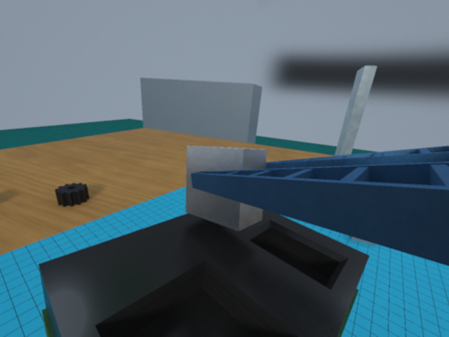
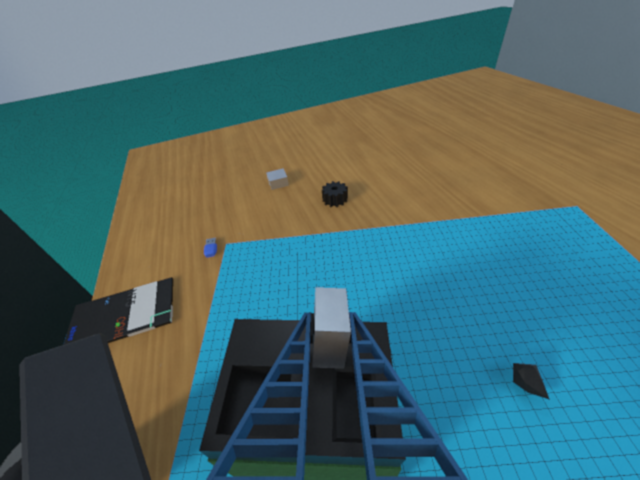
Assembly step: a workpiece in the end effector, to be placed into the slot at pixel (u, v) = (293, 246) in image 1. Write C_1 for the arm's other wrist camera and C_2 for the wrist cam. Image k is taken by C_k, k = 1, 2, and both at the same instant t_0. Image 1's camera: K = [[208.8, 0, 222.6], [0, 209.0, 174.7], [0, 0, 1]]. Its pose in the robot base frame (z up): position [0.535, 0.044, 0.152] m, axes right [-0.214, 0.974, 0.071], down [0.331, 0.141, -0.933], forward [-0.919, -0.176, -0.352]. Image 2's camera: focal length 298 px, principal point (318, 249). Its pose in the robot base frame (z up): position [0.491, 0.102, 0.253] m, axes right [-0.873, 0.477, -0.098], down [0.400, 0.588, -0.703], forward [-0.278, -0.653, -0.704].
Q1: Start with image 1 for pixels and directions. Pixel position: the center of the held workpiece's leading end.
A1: (222, 216)
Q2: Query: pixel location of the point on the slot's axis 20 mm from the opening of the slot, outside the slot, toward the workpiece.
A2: (306, 199)
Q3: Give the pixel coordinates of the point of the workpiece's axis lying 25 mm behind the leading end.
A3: (225, 154)
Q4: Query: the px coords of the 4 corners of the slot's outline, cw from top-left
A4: (248, 236), (271, 223), (341, 257), (326, 282)
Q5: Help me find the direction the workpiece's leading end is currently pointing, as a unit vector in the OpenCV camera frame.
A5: [-0.04, 0.99, 0.14]
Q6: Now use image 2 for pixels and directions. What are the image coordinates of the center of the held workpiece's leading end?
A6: (327, 344)
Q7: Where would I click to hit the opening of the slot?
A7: (355, 401)
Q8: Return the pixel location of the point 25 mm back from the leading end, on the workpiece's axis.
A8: (331, 311)
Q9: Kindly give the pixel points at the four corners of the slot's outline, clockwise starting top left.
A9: (336, 370), (371, 371), (377, 438), (336, 436)
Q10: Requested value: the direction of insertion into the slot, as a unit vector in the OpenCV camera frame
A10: [0.02, 0.70, 0.71]
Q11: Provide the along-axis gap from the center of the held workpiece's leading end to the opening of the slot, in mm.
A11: 6 mm
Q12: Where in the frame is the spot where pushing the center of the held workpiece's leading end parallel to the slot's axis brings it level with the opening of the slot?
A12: (327, 349)
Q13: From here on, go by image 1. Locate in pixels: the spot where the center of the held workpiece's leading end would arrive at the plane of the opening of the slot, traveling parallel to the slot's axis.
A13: (220, 228)
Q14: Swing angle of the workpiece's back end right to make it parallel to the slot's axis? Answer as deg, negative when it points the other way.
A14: +7
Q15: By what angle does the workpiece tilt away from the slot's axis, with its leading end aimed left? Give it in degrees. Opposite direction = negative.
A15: -7
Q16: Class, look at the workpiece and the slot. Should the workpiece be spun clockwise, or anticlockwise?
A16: clockwise
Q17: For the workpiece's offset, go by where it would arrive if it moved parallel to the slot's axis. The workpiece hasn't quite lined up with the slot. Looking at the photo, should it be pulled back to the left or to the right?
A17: It should be pulled back to the right.
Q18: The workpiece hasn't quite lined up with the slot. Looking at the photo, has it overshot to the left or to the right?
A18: It has overshot to the left.
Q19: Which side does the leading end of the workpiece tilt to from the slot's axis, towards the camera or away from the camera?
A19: towards
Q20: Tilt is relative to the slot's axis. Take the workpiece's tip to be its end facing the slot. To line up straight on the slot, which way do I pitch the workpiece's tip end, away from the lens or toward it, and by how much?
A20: Away from the lens, 8°
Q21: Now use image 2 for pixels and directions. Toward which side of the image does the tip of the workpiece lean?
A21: Left
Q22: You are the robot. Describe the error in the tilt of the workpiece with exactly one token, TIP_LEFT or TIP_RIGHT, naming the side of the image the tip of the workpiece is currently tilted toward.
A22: TIP_LEFT
